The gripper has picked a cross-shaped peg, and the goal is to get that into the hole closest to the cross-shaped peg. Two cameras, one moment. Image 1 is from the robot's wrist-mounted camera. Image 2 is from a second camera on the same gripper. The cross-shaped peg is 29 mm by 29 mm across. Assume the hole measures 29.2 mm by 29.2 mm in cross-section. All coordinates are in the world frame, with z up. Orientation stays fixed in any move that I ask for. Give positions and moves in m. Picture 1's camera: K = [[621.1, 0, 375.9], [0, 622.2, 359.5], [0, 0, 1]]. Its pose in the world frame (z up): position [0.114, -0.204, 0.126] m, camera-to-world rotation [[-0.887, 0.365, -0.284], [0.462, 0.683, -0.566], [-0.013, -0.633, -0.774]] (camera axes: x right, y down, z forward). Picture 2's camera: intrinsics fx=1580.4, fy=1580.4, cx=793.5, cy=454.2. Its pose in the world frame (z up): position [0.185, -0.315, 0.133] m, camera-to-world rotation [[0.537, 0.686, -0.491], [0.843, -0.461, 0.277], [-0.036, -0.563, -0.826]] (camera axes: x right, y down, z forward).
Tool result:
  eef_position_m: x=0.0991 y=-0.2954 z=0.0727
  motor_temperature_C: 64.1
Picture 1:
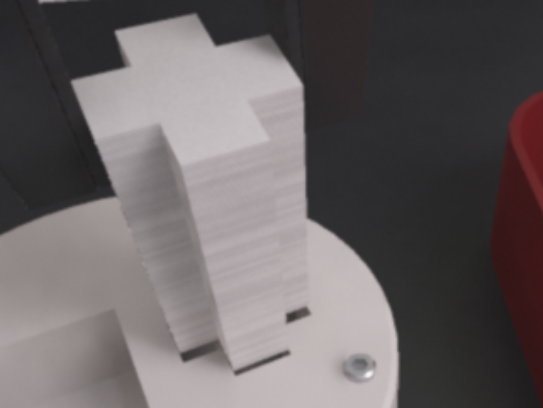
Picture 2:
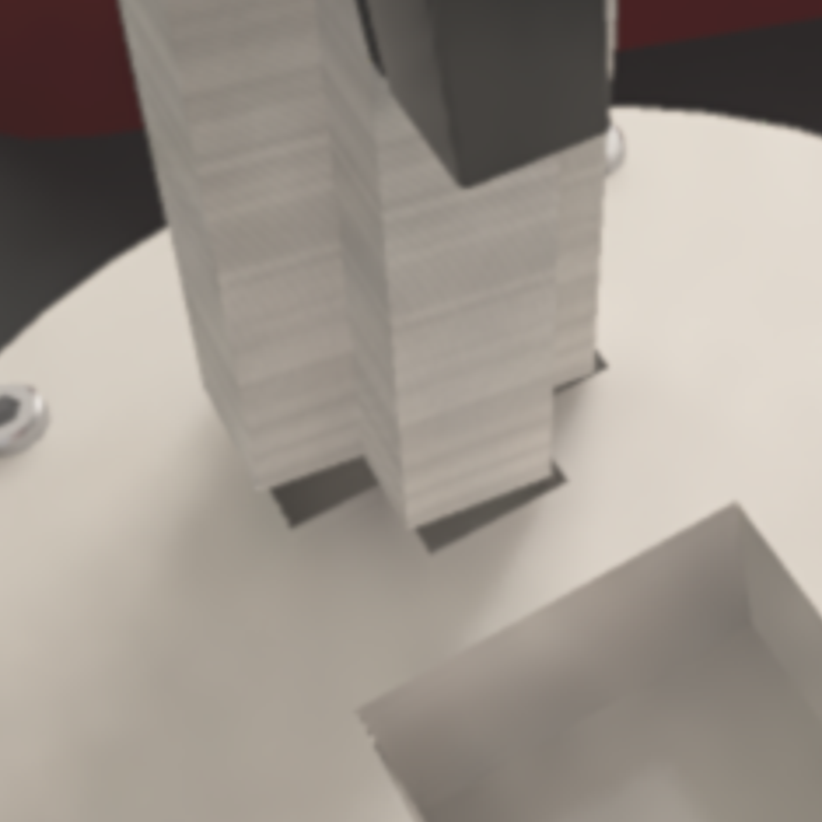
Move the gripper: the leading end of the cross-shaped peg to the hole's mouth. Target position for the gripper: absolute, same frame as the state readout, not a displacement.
x=0.0991 y=-0.2944 z=0.0696

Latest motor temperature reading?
64.1 C

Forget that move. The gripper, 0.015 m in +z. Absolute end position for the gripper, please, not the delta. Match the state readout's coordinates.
x=0.0991 y=-0.2954 z=0.0877
